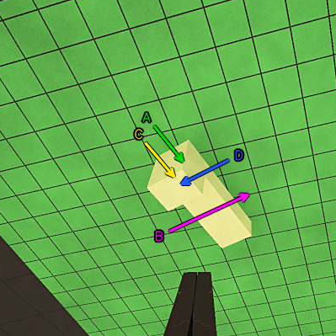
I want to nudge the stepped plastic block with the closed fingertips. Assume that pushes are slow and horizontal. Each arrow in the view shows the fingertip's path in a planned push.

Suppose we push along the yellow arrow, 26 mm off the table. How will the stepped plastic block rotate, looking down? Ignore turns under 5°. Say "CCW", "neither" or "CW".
neither
